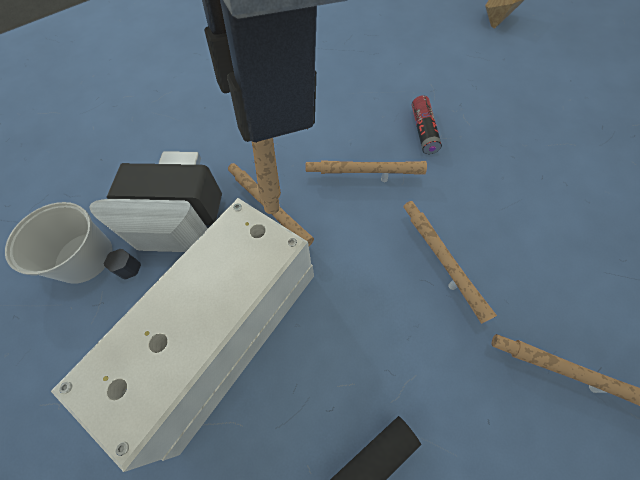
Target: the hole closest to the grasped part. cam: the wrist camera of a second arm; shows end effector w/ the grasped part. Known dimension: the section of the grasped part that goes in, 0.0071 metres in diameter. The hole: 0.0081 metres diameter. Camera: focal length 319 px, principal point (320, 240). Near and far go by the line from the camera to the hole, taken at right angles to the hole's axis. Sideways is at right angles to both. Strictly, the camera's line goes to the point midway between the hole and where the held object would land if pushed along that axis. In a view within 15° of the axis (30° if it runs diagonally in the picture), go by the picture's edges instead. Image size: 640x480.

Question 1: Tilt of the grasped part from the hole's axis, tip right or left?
Left
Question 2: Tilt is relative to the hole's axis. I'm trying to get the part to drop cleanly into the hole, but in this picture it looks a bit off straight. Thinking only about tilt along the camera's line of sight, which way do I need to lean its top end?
Toward the camera
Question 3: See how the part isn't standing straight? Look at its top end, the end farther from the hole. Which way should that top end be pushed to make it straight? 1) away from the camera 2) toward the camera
2
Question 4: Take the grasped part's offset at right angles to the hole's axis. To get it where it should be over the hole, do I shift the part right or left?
left
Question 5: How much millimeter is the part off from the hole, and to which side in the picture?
10.2 mm to the right
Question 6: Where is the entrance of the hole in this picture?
(257, 230)
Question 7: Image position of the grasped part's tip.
(271, 208)
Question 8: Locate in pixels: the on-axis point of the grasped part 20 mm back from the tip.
(267, 179)
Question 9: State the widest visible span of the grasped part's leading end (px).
15 px
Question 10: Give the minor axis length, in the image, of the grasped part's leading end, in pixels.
12 px
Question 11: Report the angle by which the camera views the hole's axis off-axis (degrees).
31.2 degrees
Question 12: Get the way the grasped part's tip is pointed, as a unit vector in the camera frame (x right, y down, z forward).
[-0.05, 0.51, 0.86]
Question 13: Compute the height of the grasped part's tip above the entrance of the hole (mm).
18.4 mm
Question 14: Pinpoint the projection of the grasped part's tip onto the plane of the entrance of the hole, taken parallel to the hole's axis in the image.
(277, 227)
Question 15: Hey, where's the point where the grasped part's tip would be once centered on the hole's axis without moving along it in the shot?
(249, 211)
